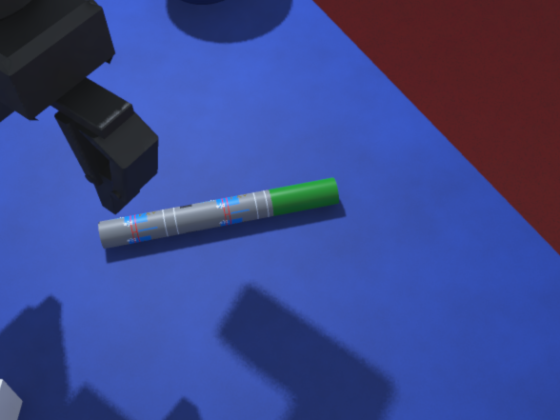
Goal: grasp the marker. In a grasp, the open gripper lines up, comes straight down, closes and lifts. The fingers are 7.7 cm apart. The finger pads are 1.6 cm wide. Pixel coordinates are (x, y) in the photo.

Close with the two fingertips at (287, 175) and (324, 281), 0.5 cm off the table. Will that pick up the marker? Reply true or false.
true
